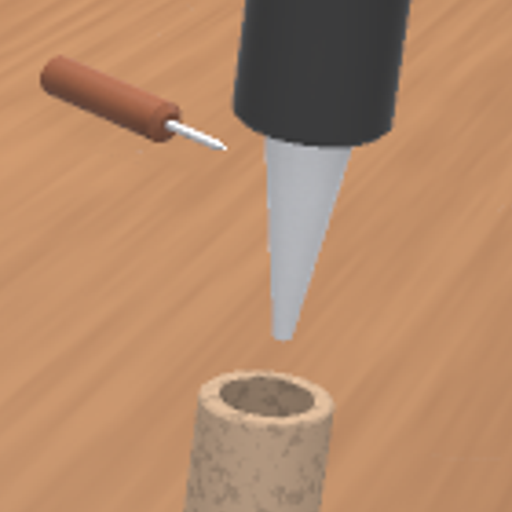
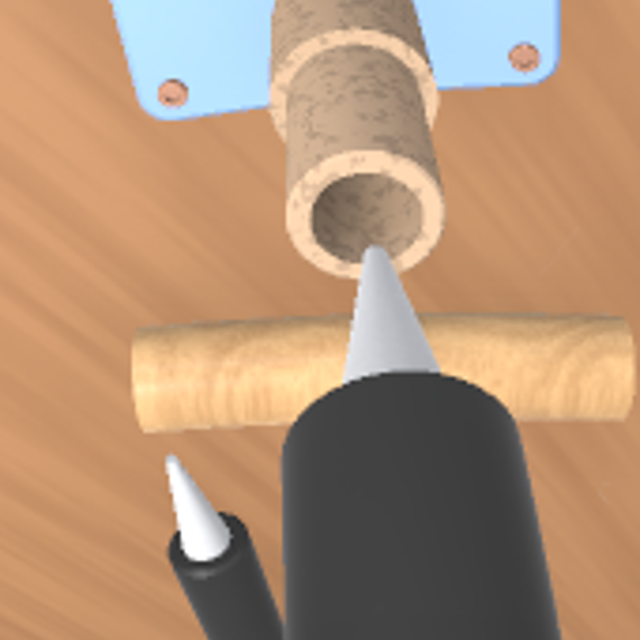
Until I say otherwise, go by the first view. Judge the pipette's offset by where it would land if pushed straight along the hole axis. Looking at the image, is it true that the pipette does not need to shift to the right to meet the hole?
Yes
